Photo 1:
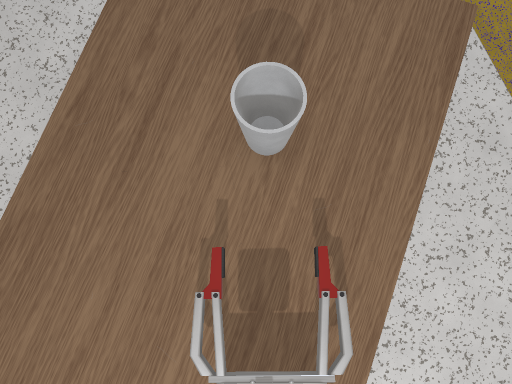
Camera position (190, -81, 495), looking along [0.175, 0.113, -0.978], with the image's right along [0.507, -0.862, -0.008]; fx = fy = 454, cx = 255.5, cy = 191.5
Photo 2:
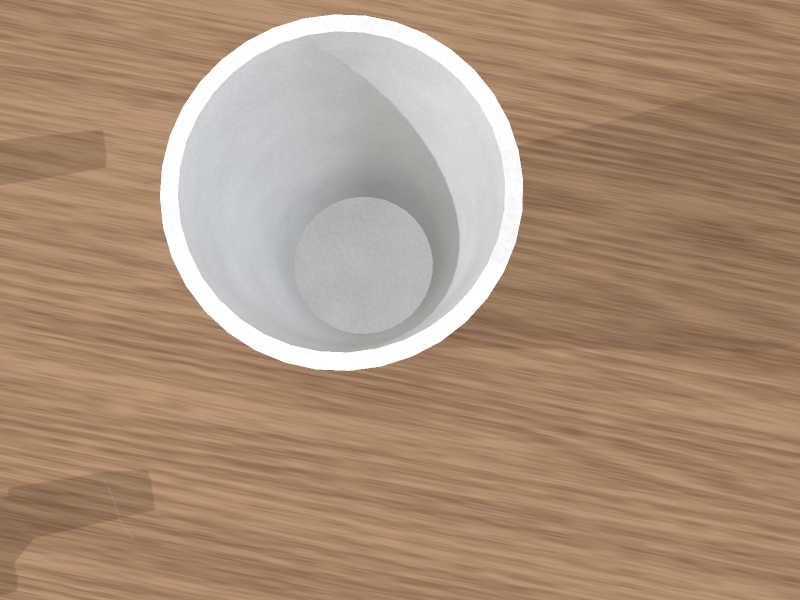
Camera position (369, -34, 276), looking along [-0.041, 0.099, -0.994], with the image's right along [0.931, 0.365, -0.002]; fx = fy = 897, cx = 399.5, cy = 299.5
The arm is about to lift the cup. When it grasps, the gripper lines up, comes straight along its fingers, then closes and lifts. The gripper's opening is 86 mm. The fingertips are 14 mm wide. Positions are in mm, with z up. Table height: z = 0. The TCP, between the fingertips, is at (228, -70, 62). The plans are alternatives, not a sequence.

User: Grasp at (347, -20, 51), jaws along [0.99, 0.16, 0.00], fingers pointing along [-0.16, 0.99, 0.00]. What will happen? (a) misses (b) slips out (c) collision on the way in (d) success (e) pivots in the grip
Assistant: b

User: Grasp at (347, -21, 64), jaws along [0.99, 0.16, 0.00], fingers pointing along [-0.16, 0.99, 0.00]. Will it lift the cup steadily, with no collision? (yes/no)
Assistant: no

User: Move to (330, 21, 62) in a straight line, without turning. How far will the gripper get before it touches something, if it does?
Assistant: About 114 mm

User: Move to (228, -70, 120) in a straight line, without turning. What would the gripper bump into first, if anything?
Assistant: Nothing

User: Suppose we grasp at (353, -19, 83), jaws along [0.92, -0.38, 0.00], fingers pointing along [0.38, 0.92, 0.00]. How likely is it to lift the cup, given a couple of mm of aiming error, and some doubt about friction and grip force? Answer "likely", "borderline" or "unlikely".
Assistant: unlikely

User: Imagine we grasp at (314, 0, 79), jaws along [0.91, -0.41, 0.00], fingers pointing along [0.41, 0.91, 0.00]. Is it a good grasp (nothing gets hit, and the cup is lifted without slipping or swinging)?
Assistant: No

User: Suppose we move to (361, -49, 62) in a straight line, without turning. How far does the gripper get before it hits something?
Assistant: About 112 mm
